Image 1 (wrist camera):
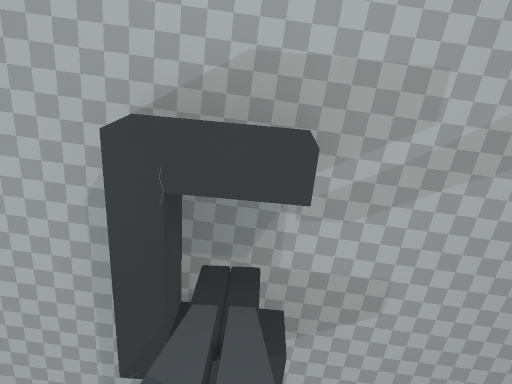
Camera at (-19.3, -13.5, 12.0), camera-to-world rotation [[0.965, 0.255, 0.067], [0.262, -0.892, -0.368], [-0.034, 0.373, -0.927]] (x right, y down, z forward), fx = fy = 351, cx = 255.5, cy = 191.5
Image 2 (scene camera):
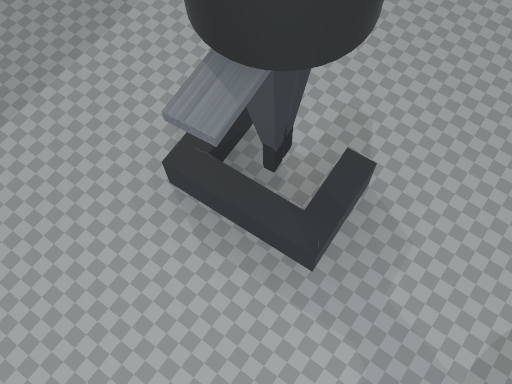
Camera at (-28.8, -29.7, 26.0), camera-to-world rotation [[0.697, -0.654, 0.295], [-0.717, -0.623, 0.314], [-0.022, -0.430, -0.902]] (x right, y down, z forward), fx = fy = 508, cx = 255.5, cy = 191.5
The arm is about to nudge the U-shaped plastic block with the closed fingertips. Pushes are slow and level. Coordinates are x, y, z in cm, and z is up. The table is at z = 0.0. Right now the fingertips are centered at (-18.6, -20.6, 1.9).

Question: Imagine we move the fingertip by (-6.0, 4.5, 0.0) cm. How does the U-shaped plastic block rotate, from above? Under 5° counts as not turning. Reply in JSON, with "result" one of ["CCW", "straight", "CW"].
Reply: {"result": "CCW"}
